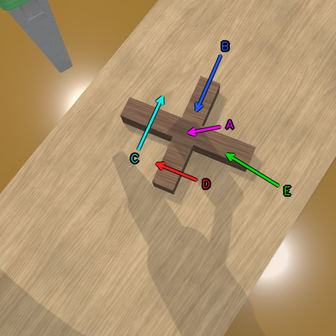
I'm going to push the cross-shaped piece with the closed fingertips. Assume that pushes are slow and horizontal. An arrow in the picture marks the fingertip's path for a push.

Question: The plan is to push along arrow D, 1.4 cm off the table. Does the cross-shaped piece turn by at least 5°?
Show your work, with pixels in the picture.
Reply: The push goes from (196, 179) to (157, 163).
In the picture, it goes mostly left.
The center of mass is at (187, 134).
The push's line passes below the center of mass.
Pushing left, below the center of mass, turns it clockwise.
Answer: Yes
